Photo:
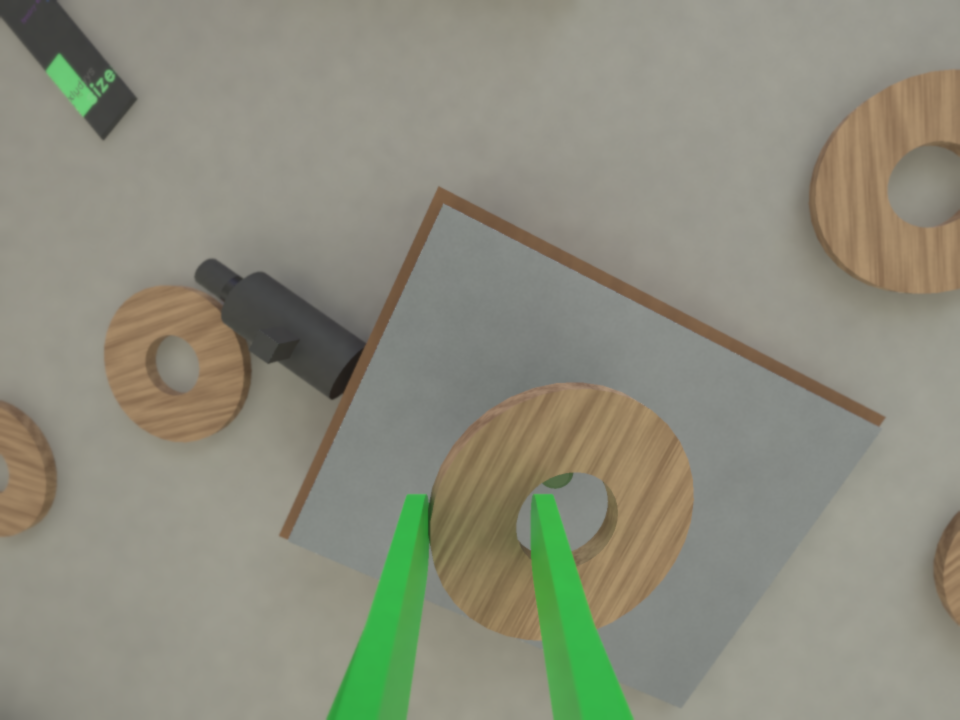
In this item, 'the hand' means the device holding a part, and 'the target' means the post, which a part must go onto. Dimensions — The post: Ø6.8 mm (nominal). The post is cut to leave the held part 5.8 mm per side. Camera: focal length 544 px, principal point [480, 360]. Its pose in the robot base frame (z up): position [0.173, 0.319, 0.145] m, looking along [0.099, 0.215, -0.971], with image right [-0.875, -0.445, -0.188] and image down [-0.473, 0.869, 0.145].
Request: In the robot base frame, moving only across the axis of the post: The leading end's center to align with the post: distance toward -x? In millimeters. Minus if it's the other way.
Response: -1.7
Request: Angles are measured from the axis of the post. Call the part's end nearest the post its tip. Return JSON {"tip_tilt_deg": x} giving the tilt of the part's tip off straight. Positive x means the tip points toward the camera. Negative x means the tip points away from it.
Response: {"tip_tilt_deg": 4}
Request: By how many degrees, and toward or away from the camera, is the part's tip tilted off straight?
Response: 4 degrees, toward the camera.
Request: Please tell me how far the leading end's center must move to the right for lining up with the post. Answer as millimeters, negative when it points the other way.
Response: 1.2
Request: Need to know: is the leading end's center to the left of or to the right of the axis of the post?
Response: left
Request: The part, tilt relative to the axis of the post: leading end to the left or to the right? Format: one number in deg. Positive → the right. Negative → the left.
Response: -11
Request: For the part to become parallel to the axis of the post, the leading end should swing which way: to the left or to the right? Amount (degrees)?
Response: 11° right
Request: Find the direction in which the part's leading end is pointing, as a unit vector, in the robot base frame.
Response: [0.38, 0.09, -0.92]
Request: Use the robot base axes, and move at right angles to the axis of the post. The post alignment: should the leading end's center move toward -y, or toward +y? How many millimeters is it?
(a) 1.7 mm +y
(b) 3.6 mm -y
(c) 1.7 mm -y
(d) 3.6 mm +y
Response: b
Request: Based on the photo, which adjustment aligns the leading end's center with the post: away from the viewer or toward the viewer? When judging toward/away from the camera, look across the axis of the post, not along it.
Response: toward
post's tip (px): [556, 474]
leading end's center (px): [559, 509]
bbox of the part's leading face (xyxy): [427, 381, 680, 623]
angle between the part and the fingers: 12°
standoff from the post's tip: 5.7 mm
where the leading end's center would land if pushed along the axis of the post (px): [555, 494]
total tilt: 12°
